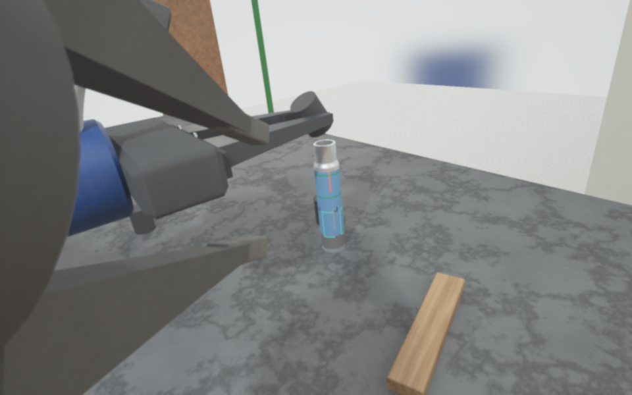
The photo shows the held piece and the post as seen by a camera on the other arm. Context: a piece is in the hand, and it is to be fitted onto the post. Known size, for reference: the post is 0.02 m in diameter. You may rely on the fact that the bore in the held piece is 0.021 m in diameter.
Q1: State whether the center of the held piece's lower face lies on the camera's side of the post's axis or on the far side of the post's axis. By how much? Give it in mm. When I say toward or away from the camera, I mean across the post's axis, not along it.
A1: Can't tell exactly from this view: probably between 10.0 mm to the camera's side and 3.0 mm to the far side. I'd look again from closer, or from another side.
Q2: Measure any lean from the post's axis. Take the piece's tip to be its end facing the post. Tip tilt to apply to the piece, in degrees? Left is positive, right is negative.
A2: +25°
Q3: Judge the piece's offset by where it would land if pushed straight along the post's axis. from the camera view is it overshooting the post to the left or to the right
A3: to the left
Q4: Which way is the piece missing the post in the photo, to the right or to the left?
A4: It's missing it to the left.
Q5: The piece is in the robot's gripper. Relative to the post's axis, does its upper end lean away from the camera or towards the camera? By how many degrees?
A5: Towards, 21°
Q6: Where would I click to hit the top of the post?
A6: (324, 142)
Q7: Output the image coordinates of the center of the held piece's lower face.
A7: (320, 127)
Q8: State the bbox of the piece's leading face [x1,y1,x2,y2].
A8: [308, 117, 333, 137]
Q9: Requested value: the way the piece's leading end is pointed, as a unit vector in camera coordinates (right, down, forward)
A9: [0.50, 0.59, 0.64]
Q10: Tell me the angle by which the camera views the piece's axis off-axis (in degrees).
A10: 59°
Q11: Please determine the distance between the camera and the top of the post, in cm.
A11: 33.9 cm
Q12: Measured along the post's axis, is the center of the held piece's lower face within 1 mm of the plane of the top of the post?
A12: No
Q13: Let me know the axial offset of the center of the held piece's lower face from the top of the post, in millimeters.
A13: 14.8 mm
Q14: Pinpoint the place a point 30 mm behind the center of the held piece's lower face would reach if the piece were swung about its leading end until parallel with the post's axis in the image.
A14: (317, 92)
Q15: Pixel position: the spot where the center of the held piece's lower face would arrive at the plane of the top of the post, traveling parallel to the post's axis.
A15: (322, 143)
